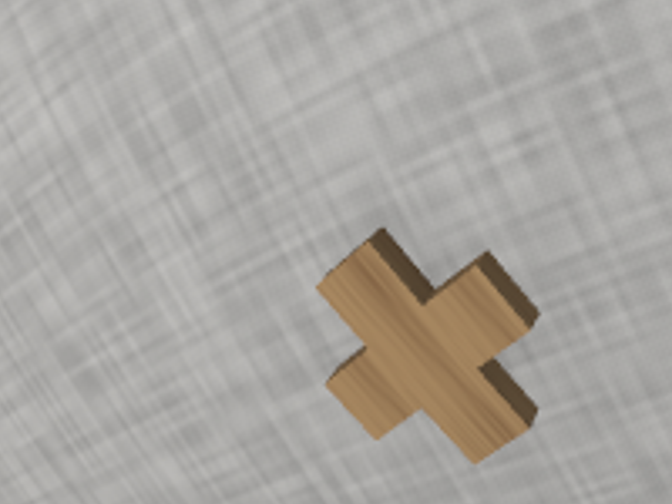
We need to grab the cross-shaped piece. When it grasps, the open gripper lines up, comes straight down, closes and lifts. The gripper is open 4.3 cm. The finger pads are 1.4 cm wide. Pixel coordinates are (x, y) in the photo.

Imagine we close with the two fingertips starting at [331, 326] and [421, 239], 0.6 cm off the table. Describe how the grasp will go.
It's held firmly, and lifts cleanly.
